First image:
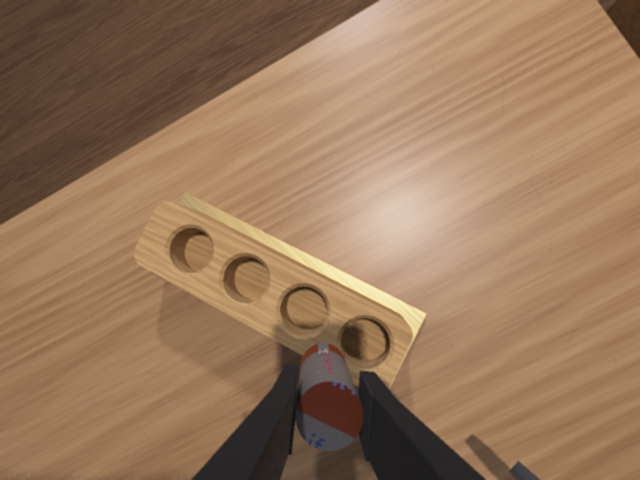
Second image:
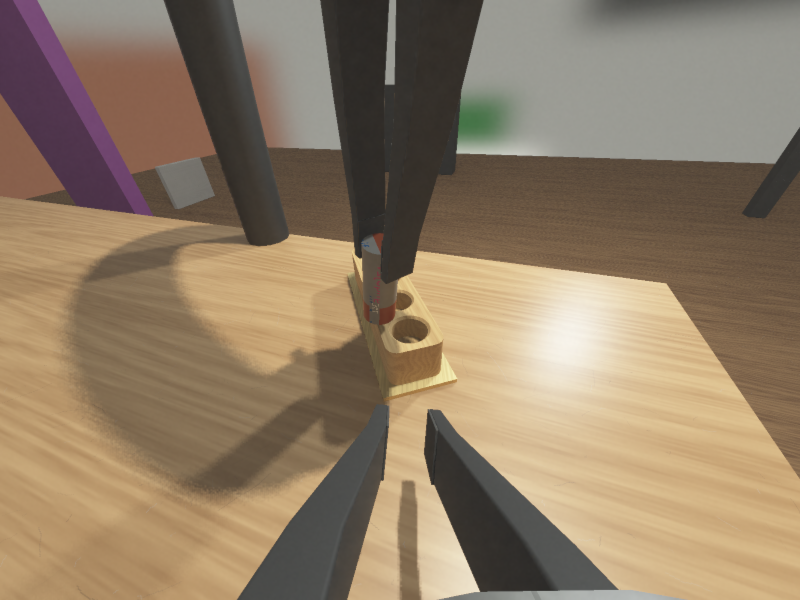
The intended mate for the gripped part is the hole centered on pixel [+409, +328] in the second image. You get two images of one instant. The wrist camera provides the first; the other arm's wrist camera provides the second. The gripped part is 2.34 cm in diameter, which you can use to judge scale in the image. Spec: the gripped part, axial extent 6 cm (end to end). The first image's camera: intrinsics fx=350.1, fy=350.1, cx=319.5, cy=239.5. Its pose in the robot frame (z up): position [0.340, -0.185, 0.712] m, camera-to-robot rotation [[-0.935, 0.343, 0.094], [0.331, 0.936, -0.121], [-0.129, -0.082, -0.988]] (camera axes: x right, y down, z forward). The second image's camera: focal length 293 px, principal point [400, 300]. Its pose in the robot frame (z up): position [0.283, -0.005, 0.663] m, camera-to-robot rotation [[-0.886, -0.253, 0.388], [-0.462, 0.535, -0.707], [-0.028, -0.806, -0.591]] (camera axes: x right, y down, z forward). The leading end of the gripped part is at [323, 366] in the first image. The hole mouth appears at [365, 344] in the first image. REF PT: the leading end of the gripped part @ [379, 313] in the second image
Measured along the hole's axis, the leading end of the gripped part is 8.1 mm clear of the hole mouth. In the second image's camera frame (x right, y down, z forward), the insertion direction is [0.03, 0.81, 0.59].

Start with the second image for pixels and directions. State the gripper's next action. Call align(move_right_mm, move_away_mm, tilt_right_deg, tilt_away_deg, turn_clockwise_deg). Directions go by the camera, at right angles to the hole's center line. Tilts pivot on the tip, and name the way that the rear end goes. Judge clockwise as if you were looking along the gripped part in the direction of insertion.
align(21.4, -9.9, -5, 7, 0)
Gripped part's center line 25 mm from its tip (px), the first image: [325, 382]
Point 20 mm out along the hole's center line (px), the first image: [365, 352]
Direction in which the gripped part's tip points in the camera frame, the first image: [-0.03, 0.07, 1.00]
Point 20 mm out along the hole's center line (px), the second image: [409, 306]
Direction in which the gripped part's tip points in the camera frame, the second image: [-0.07, 0.73, 0.68]
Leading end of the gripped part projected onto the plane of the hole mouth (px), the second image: [380, 321]
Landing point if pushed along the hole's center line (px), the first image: [325, 361]
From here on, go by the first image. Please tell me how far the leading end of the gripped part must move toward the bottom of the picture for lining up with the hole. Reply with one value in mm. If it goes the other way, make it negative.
-10.0
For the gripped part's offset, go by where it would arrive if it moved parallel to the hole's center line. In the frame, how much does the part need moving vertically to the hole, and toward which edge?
10.0 mm, toward the top edge
